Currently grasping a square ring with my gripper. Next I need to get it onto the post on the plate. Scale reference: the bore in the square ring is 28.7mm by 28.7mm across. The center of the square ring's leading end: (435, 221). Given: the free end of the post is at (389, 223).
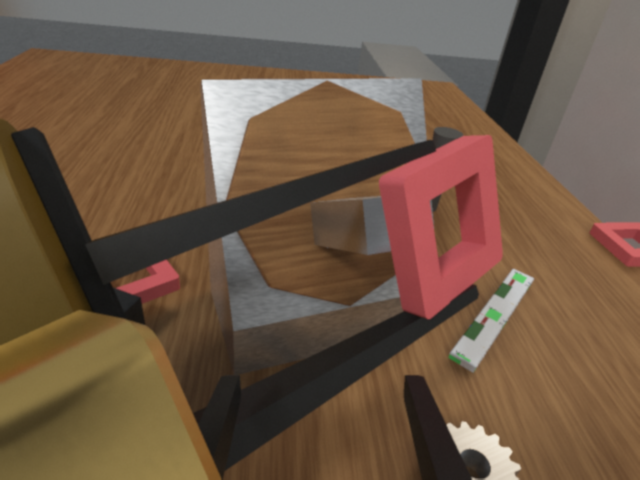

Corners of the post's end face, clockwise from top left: (362, 199), (410, 193), (415, 247), (367, 254)
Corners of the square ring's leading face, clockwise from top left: (376, 177), (466, 134), (479, 254), (402, 313)
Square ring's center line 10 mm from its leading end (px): (459, 224)
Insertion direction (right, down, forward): [-0.36, -0.04, 0.93]
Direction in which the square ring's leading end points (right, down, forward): [-0.64, -0.14, 0.75]
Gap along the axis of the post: 19.1 mm
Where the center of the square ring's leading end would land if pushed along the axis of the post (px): (406, 220)
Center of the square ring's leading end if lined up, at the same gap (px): (416, 225)

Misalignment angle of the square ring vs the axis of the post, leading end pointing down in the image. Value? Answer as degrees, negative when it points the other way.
-5

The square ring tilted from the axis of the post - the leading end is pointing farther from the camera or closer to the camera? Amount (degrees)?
Closer, 19 degrees

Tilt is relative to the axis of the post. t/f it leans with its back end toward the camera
false

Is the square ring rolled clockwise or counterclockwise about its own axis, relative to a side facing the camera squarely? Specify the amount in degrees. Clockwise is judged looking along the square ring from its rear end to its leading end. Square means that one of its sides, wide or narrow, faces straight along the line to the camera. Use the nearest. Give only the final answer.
Counterclockwise, 27 degrees

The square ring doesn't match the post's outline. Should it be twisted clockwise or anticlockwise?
clockwise

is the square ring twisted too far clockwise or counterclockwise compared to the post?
counterclockwise

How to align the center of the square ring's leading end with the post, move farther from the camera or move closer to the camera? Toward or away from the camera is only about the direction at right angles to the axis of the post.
Closer
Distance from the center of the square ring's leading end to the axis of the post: 8.0 mm
